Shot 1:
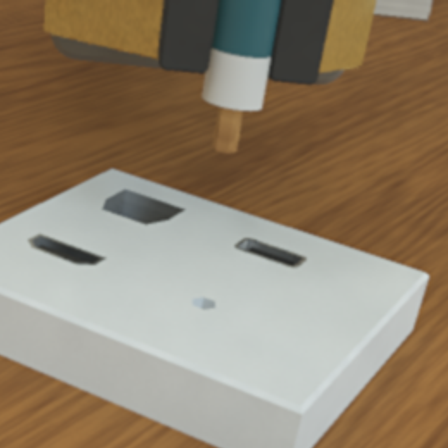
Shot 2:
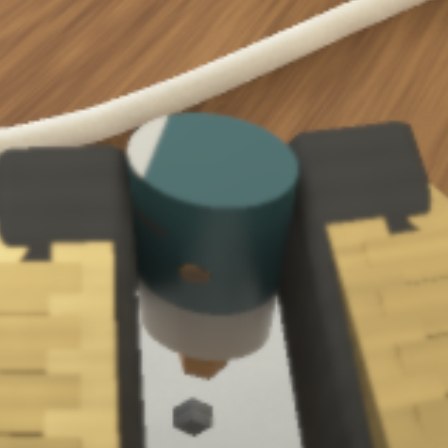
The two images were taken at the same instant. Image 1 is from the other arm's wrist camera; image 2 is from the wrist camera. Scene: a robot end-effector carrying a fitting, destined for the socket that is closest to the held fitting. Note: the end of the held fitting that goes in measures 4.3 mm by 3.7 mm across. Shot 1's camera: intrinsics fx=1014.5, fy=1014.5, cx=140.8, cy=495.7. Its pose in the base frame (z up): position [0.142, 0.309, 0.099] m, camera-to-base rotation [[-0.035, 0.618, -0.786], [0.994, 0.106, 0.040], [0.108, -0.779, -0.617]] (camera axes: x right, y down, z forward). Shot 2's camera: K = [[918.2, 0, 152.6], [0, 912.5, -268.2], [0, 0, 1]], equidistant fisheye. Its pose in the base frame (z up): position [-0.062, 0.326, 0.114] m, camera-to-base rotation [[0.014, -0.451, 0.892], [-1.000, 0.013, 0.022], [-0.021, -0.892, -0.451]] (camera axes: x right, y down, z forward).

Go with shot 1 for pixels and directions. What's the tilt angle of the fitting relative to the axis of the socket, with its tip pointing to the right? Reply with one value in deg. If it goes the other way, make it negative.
0
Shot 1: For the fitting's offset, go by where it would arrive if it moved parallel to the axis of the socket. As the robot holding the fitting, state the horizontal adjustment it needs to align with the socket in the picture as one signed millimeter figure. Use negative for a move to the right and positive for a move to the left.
-0.8 mm
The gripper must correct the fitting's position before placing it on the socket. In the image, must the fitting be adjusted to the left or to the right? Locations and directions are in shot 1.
To the right
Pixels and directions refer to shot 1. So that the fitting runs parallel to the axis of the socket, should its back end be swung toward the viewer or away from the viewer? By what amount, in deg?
0°
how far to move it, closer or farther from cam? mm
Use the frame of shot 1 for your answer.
closer, 4.4 mm
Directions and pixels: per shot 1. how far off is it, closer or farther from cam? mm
farther, 4.4 mm
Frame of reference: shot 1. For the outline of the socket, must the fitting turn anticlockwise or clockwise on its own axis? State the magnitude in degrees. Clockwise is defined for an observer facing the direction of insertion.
12° clockwise
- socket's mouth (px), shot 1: (204, 303)
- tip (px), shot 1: (224, 149)
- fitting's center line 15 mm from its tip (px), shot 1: (239, 56)
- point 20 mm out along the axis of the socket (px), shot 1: (221, 198)
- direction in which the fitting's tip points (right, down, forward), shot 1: [-0.11, 0.78, 0.62]
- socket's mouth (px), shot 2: (193, 416)
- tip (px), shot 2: (202, 359)
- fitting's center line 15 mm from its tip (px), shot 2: (207, 278)
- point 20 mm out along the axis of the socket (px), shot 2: (195, 346)
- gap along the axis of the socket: 26.8 mm
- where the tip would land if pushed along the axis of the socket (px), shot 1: (201, 291)
